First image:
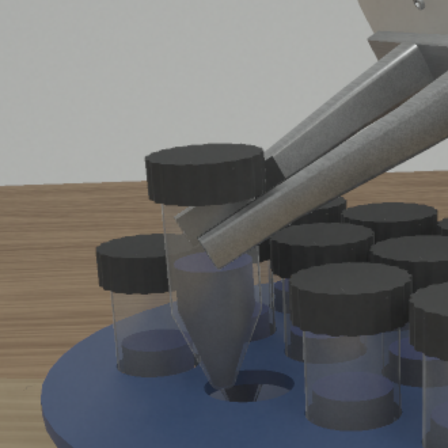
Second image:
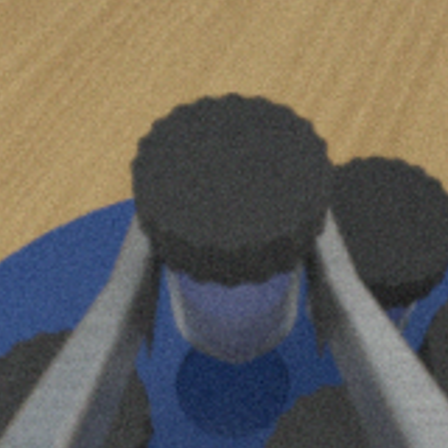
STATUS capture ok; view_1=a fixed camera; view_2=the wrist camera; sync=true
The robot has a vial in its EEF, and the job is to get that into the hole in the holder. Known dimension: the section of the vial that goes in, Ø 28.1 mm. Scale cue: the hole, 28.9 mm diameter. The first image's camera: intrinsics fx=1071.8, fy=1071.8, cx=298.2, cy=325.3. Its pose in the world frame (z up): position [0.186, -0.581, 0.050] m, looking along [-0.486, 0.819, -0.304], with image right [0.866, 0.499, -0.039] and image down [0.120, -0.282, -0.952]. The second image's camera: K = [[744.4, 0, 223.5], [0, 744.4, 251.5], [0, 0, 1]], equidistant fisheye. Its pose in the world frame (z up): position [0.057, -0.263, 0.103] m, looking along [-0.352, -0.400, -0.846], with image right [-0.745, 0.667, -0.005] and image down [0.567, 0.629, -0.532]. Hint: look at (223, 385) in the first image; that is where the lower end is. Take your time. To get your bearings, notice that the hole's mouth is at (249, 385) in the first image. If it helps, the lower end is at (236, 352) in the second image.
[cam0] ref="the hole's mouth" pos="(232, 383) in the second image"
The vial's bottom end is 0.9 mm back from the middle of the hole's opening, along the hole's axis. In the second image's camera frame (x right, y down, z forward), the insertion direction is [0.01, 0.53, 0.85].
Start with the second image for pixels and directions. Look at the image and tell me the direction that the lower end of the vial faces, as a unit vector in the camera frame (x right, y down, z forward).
[0.03, 0.55, 0.84]
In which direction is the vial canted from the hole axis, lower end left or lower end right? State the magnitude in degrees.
Right, 1°
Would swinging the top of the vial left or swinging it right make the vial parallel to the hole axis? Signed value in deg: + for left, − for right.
-1
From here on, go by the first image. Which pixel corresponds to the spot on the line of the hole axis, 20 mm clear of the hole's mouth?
(245, 325)
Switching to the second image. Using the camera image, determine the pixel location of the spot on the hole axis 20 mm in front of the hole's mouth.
(233, 350)
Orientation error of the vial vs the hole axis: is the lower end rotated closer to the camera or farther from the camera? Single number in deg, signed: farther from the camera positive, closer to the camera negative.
-1
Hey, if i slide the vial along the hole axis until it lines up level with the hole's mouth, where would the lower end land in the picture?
(236, 353)
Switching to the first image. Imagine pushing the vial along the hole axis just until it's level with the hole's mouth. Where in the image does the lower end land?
(223, 388)
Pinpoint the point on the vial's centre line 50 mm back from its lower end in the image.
(210, 231)
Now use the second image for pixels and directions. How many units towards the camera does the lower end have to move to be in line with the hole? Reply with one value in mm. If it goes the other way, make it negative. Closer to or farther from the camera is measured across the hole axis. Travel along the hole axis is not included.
8
